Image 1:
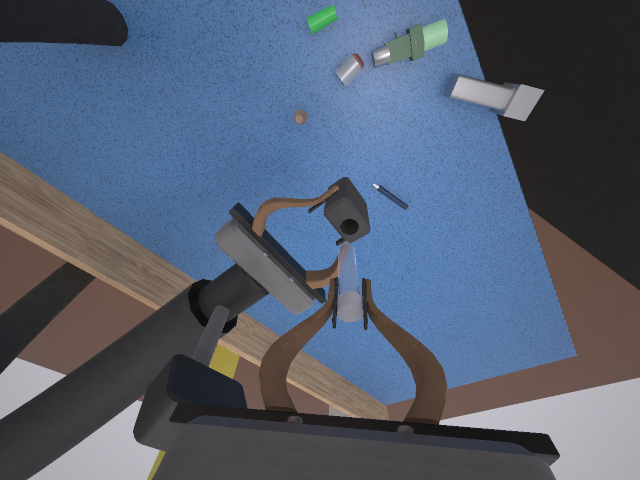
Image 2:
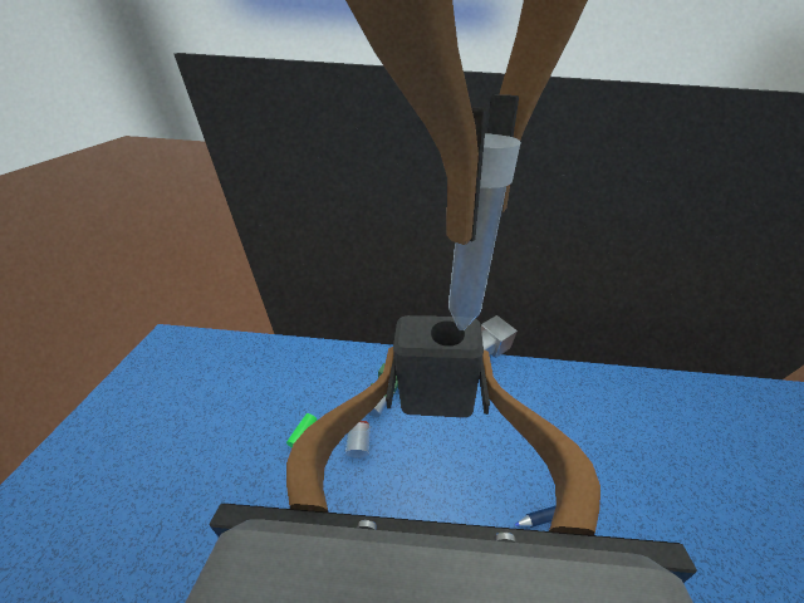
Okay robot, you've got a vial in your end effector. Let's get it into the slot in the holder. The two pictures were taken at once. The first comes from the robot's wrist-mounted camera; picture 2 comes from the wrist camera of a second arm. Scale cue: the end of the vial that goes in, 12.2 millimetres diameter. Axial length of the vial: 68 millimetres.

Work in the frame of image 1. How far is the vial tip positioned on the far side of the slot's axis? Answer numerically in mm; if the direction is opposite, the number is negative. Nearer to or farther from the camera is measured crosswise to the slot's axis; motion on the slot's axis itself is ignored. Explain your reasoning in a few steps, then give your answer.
Image 1: leading end at (346, 242), slot at (349, 227)
Image 2: leading end at (461, 327), slot at (447, 333)
Let g be the gap along the axis, d the offset away from image 1's camera, and s the offset to the right in image 1
s ≈ -2.6 mm
In image 1 it looks 12.0 mm out along the axis: 0.49 g + 0.87 d + 0.01 s = 12.0
In image 2 it looks 2.4 mm out along the axis: 0.67 g - 0.39 d + 0.63 s = 2.4
Solving: g = 10.6 mm, d = 7.9 mm
Final answer: 7.9
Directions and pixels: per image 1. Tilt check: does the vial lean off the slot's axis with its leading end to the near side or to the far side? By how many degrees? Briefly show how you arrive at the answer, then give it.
If it were straight, the vial would be seen about 33° from end-on
It's seen about 35° from end-on
Its rear end leans 35 - 33 = 2° to the far side, so its leading end points to the near side
Final answer: Near side, 2°
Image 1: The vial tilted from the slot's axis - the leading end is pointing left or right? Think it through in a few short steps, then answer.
Leading end at (346, 242)
50 mm back along its center line: (348, 289)
If it were straight, that would be at (345, 288)
The difference has a component of 3.6 px right
At about 1.66 px/mm, that's 3.6 / 1.66 = 2.2 mm
Its rear end leans asin(2.2 / 50) = 3° that way, so its leading end points left
Final answer: Left
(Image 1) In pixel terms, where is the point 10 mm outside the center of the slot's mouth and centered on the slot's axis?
(349, 233)
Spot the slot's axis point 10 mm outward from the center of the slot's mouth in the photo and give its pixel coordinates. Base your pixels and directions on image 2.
(448, 316)
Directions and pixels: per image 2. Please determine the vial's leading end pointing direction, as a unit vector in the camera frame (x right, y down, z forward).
[0.00, 0.77, 0.64]
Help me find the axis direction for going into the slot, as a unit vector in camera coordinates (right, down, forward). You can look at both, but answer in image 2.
[0.05, 0.76, 0.65]
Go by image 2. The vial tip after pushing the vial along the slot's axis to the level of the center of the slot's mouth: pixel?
(459, 345)
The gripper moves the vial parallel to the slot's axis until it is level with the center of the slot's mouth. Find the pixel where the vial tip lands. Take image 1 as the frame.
(346, 235)
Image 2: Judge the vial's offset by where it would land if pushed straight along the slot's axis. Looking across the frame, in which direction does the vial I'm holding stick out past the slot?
To the right.
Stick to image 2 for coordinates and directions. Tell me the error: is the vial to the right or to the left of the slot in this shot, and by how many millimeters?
To the right, 5.5 millimeters
